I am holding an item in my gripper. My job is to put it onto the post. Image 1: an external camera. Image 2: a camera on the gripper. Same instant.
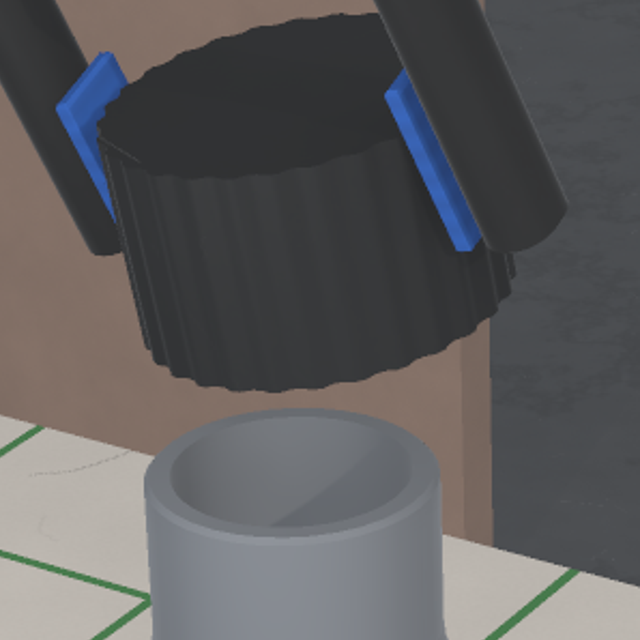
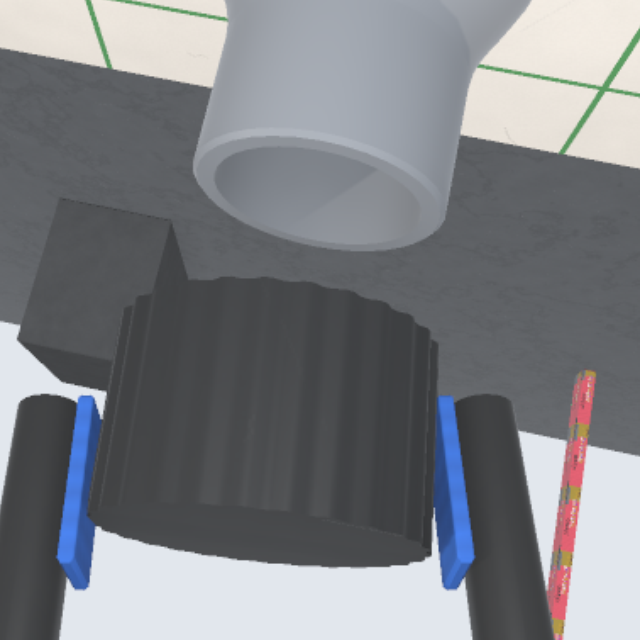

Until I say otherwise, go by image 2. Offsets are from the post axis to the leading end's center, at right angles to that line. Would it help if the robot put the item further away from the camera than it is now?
No
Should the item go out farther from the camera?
No
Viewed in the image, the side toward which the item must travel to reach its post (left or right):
Right
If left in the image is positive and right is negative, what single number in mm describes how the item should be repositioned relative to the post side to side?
-0.7 mm
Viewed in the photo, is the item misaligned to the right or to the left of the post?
Left
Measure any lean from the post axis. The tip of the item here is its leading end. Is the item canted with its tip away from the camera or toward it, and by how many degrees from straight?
Tip away from the camera, 6°
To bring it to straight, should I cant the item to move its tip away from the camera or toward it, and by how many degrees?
Tip toward the camera, 6°
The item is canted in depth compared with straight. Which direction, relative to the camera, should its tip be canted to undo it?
Toward the camera
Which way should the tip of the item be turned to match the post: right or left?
Right
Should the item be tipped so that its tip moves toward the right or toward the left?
Its tip should move toward the right.
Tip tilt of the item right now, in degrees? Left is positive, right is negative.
+6°
